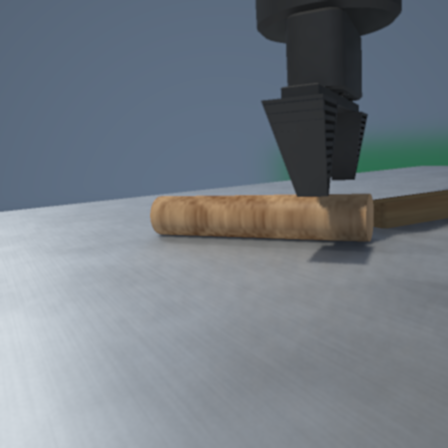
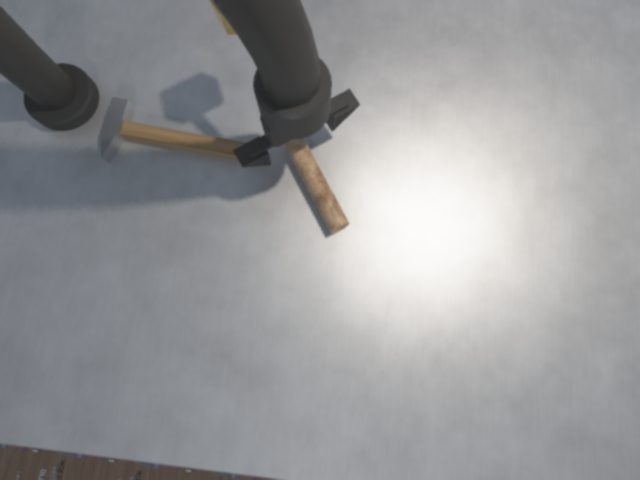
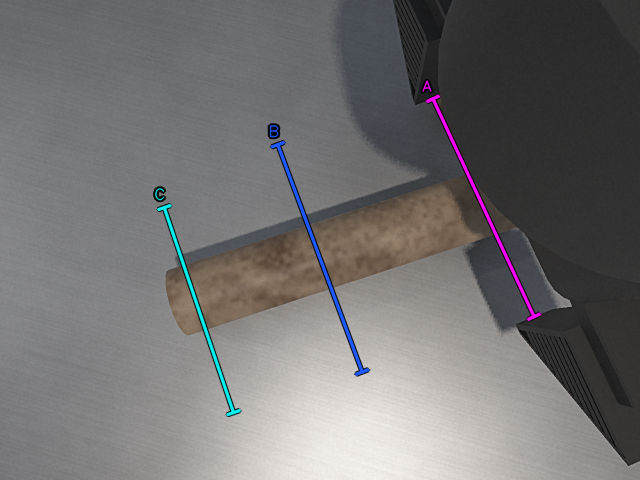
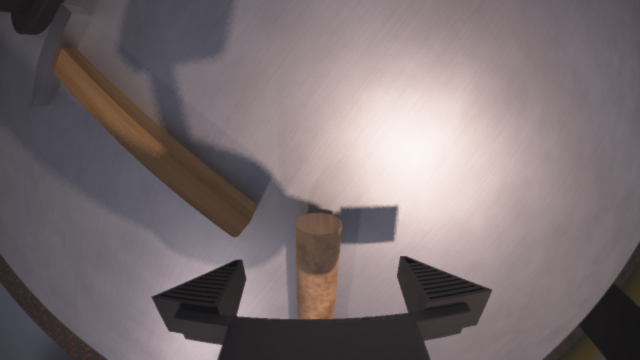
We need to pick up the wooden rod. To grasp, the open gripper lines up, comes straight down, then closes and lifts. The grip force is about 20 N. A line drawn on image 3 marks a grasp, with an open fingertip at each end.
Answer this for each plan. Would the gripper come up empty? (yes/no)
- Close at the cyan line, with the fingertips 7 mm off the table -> no
